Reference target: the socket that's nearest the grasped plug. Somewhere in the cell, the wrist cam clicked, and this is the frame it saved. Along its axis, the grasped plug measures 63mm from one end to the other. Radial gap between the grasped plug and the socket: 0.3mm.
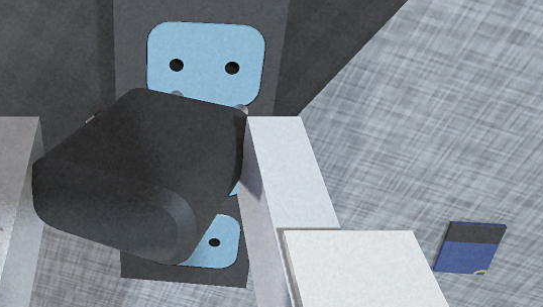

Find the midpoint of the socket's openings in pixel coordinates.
[204, 66]
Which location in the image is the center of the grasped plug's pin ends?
[208, 103]
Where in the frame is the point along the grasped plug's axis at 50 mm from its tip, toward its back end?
[131, 185]
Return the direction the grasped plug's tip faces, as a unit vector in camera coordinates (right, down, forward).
[0.42, -0.41, 0.81]
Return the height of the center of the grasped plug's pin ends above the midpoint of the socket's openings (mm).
37.2 mm
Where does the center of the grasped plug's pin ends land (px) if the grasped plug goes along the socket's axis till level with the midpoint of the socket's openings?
[210, 45]
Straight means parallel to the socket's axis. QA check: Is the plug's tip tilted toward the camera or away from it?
The tip is tilted 9° away from the camera.
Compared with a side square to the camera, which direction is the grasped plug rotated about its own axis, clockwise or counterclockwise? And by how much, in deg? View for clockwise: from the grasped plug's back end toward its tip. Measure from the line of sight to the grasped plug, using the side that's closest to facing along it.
Counterclockwise, 34°
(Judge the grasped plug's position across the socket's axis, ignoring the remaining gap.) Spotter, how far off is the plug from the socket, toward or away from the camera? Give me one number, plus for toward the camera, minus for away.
+8.0 mm
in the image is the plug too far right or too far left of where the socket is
too far right
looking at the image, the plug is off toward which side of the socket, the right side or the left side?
the right side
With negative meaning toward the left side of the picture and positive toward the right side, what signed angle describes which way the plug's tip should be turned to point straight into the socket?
-19°
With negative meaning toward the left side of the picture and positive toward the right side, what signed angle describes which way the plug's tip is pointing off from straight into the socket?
+19°
